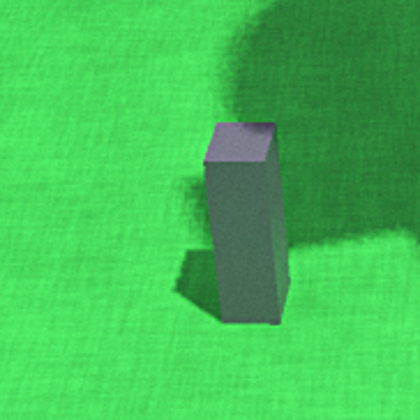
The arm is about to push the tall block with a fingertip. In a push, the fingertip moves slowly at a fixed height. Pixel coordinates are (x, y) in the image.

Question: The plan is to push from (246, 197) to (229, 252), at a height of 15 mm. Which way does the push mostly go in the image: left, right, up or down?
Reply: down

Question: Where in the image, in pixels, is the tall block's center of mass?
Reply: (248, 224)

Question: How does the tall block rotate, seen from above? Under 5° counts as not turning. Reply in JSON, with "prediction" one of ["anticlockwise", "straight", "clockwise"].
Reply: {"prediction": "anticlockwise"}
